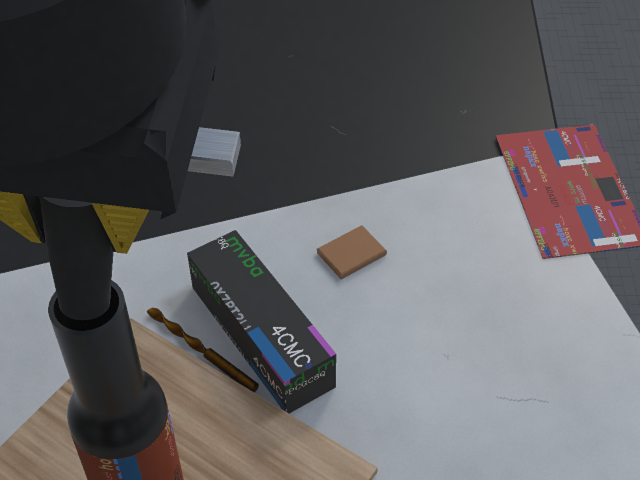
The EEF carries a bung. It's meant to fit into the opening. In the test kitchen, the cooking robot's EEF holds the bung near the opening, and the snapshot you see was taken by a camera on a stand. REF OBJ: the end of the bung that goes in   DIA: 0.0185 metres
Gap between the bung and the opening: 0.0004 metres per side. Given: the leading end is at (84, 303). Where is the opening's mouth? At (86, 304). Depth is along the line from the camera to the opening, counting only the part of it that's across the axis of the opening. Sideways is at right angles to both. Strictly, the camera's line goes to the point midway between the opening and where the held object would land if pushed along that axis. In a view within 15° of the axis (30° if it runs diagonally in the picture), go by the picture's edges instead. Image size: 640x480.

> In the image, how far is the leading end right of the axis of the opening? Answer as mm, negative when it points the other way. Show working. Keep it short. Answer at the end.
Leading end at (84, 303), opening at (86, 304)
Gap along the axis ≈ 1.6 mm
Pushed straight in, it lands at (85, 306)
Its miss has a component of 1.4 px left
Scale that way ≈ 3.46 px/mm
Offset = 1.4 / 3.46 = 0.4 mm
Answer: -0.4

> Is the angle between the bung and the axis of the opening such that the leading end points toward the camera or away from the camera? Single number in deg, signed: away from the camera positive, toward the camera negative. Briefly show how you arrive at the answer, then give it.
Leading end at (84, 303)
30 mm back along its center line: (78, 222)
If it were straight, that would be at (65, 236)
The difference has a component of 11.0 px away from the camera
At about 2.64 px/mm, that's 11.0 / 2.64 = 4.2 mm
Its top leans asin(4.2 / 30) = 8° that way, so its leading end points toward the camera
Answer: -8

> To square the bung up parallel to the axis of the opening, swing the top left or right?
Left

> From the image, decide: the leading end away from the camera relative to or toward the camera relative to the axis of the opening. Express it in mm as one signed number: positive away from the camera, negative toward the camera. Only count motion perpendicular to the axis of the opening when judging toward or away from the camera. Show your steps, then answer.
Leading end at (84, 303), opening at (86, 304)
Gap along the axis ≈ 1.6 mm
Pushed straight in, it lands at (85, 306)
Its miss has a component of 1.9 px toward the camera
Scale that way ≈ 2.6 px/mm
Offset = 1.9 / 2.6 = 0.7 mm
Answer: -0.7
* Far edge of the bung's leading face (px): (79, 287)
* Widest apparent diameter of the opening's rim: 67 px
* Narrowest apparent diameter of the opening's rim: 50 px
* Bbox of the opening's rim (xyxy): [53, 279, 119, 330]
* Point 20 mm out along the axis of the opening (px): (73, 261)
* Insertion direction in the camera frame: [0.00, 0.65, 0.76]
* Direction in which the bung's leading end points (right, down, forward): [-0.09, 0.78, 0.62]
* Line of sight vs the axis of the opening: 40°
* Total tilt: 12°
